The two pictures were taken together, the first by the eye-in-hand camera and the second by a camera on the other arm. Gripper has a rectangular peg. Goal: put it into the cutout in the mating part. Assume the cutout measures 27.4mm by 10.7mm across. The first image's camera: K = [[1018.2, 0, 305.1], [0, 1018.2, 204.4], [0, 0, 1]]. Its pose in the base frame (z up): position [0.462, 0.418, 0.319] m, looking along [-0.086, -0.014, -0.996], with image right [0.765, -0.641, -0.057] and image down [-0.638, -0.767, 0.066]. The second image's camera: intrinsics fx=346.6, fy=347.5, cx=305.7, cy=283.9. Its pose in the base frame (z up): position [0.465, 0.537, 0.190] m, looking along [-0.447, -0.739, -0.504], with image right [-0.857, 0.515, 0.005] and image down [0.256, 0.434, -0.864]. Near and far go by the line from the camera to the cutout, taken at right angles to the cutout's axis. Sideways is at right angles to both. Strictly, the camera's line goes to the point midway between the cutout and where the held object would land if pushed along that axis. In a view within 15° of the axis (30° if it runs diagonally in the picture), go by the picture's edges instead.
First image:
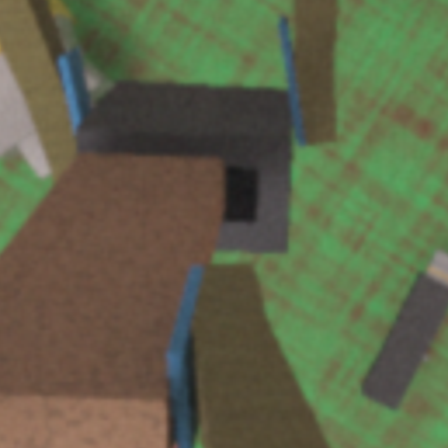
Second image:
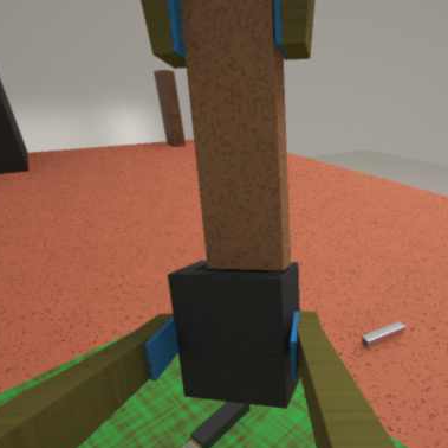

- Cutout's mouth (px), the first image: [183, 192]
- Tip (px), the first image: [151, 182]
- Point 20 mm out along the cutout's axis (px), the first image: [171, 227]
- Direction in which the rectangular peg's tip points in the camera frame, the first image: [-0.01, -0.30, 0.95]
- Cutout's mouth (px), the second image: [236, 267]
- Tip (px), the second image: [249, 266]
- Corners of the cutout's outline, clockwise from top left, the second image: [192, 270], [207, 263], [278, 265], [268, 272]
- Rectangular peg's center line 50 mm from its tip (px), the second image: [238, 103]
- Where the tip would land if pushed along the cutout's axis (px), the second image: [250, 269]
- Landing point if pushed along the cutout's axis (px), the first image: [151, 180]
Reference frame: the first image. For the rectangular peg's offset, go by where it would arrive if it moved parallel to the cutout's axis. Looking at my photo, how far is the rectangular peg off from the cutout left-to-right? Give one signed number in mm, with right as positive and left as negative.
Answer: -6 mm
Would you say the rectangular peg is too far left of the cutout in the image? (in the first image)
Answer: Yes
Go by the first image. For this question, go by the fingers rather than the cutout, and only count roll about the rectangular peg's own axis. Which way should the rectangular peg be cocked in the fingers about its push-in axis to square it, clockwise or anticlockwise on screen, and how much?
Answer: anticlockwise, 5°
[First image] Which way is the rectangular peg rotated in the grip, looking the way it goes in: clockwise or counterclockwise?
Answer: clockwise
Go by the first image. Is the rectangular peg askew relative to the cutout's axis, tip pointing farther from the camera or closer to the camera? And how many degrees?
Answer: 0 degrees
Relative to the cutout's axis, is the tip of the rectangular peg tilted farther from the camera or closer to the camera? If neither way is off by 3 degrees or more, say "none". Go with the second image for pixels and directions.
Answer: none
